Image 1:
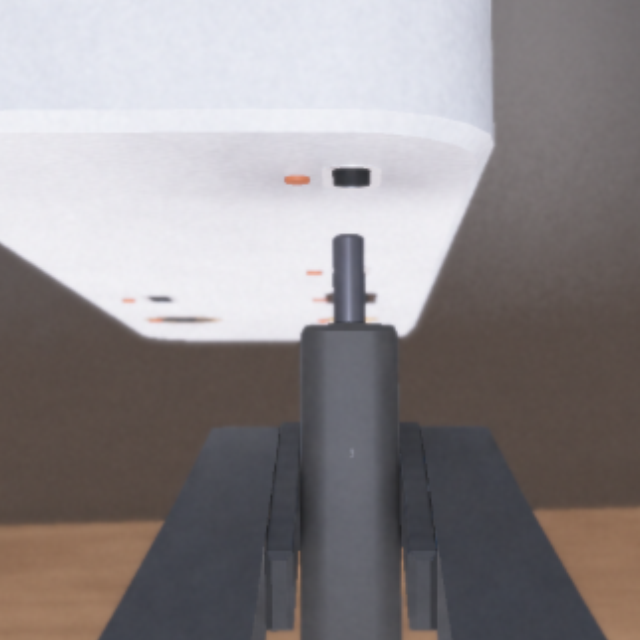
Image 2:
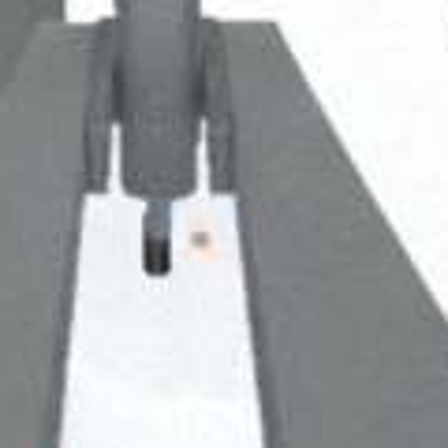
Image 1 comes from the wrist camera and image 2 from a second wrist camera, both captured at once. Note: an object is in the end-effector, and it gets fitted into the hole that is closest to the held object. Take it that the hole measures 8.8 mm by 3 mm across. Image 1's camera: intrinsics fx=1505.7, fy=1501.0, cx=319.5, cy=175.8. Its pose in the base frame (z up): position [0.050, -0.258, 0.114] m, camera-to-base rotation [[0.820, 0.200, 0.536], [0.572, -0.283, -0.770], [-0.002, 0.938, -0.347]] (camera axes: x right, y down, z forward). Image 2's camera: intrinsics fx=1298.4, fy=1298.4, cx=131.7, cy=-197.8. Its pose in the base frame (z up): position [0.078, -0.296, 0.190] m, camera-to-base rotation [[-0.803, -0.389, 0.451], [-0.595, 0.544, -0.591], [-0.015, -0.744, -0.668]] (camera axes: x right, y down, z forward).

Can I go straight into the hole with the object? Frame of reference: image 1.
Yes. It's lined up and straight, so guide it straight in.
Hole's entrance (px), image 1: (351, 177)
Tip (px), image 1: (348, 241)
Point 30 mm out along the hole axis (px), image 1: (353, 565)
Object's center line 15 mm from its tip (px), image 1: (350, 433)
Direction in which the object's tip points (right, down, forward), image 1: [0.00, -0.98, 0.20]
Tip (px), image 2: (159, 206)
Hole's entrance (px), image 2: (156, 241)
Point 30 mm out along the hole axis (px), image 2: (155, 11)
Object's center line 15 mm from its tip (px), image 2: (158, 94)
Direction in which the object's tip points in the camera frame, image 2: [0.02, 0.84, 0.54]
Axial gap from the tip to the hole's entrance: 5.2 mm
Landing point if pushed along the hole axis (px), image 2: (159, 241)
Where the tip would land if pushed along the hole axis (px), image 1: (348, 177)
